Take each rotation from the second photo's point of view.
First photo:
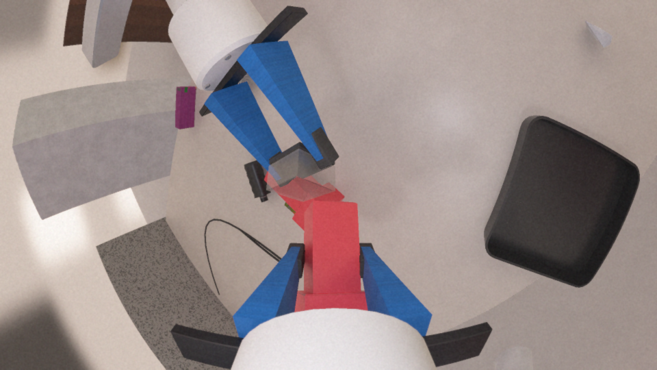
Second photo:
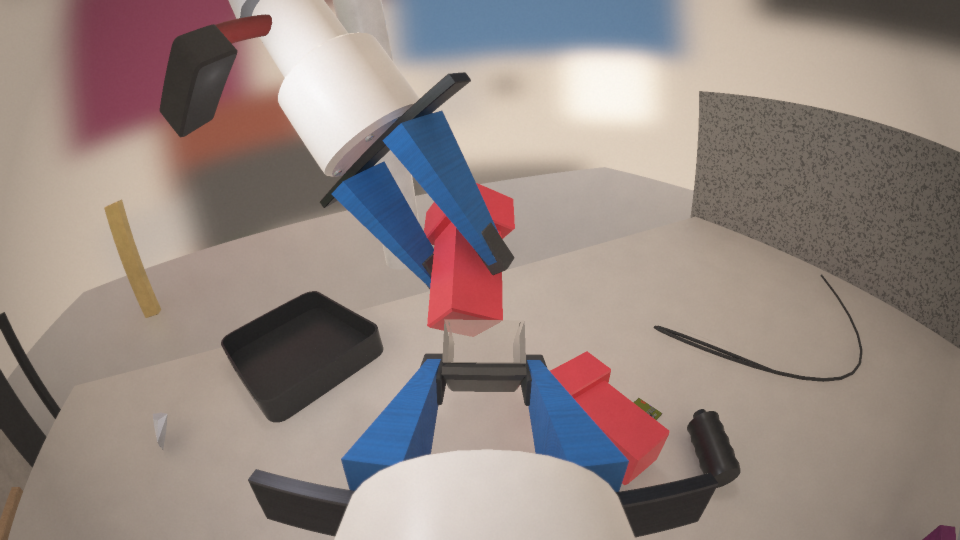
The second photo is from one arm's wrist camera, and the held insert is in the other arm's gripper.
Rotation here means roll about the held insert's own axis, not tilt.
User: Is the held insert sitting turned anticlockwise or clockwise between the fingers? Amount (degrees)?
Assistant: Anticlockwise, 16 deg
